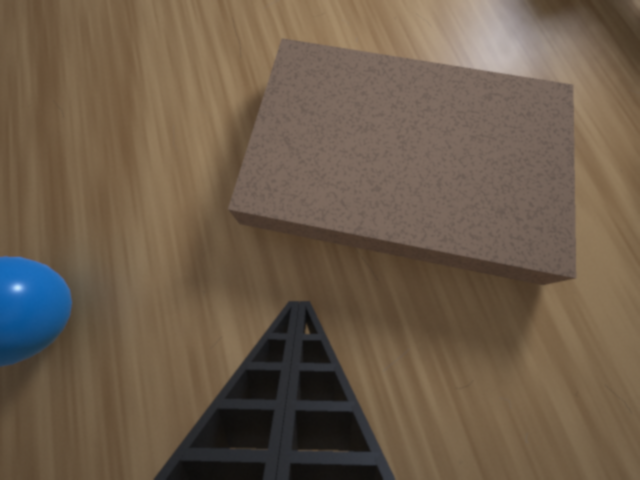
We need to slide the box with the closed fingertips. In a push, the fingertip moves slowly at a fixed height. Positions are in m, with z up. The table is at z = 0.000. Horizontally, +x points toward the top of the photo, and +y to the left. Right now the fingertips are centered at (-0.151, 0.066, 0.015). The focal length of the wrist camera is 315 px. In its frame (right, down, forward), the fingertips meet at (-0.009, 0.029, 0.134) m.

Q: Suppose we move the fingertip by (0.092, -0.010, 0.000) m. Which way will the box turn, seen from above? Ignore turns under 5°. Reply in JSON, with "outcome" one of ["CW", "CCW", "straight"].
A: {"outcome": "CW"}

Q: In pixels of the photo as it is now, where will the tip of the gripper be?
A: (322, 123)

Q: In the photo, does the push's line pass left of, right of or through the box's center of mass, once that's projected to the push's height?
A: Left of it
